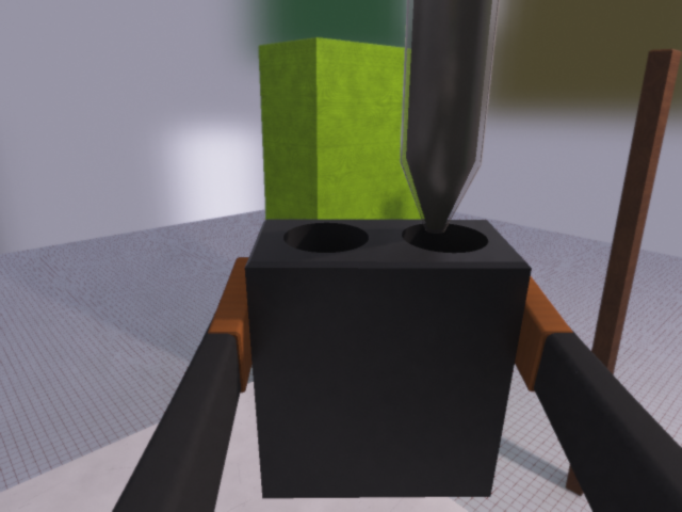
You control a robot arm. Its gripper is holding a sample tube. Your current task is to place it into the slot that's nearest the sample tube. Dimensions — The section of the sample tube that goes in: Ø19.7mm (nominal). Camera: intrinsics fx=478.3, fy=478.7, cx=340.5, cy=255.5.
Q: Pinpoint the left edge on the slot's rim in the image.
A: x=401, y=233
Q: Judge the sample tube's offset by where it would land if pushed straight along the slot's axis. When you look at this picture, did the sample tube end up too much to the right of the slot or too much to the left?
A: left
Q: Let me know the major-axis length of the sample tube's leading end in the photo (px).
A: 19
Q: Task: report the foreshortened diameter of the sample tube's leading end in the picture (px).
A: 6
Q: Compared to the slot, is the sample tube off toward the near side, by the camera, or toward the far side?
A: Toward the far side, 3.8 mm.
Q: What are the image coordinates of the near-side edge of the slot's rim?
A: x=443, y=252
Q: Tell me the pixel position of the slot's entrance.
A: x=444, y=236
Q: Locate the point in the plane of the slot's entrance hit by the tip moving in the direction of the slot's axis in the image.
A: x=434, y=230
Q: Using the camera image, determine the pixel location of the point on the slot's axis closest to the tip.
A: x=444, y=236
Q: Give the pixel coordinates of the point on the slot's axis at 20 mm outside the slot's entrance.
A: x=452, y=157
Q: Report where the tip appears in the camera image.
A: x=434, y=230
